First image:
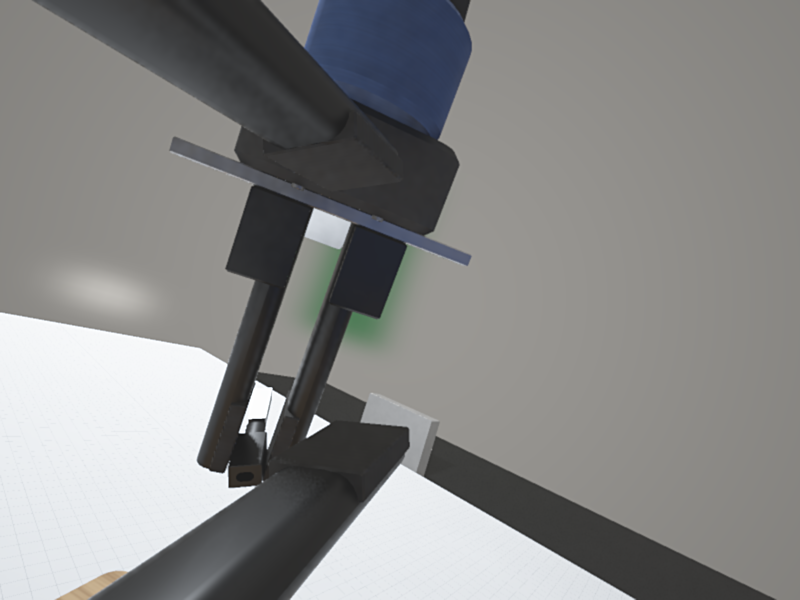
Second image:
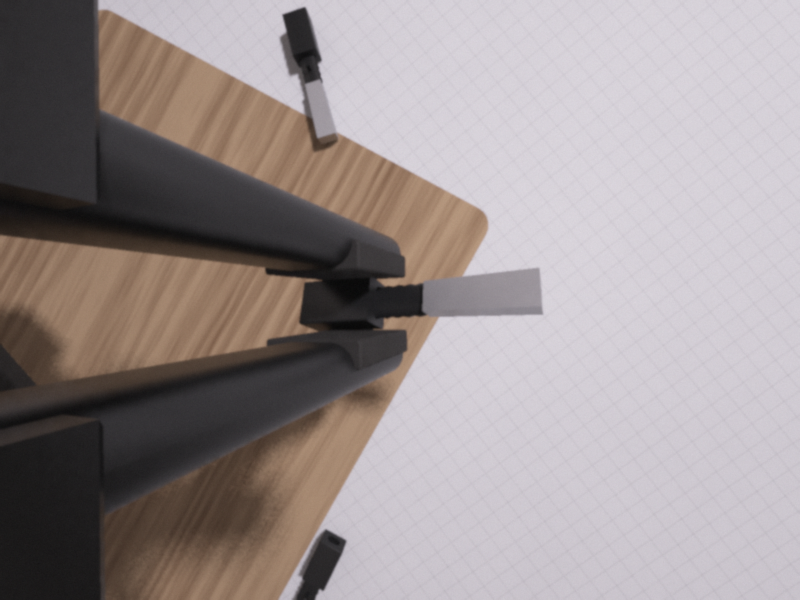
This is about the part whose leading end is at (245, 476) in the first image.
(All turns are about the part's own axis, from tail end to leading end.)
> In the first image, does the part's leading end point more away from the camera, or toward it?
Toward
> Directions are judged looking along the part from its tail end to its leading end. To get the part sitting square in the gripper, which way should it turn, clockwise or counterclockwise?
Counterclockwise
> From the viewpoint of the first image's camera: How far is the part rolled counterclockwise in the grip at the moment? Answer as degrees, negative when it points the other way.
16.8
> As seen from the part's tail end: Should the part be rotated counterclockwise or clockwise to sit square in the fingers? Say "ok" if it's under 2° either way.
Counterclockwise
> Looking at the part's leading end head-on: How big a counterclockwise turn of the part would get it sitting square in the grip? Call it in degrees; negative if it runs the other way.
-16.8
